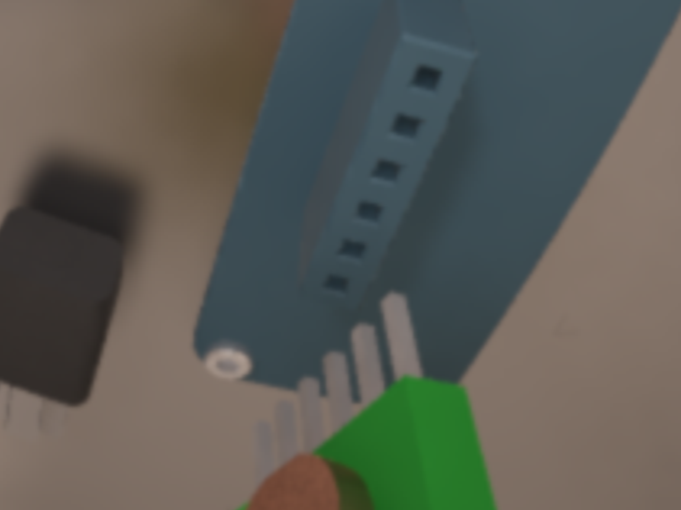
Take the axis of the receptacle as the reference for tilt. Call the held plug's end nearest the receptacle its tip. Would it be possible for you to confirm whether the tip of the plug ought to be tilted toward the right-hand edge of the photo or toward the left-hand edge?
It ought to be tilted toward the right-hand edge.
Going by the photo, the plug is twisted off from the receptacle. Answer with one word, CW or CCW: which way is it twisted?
CW
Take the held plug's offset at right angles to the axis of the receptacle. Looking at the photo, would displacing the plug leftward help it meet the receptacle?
No
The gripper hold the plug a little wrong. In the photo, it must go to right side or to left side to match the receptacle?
Right side
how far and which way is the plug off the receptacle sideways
5 mm left
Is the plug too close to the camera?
No.
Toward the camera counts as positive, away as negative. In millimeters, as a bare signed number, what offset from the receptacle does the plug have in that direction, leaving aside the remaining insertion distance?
-17
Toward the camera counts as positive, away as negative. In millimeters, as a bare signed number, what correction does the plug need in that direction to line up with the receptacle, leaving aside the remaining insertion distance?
17
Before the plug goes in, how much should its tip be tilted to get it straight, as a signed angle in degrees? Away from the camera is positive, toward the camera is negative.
+6°
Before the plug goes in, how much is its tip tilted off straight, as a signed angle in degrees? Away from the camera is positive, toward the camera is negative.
-6°
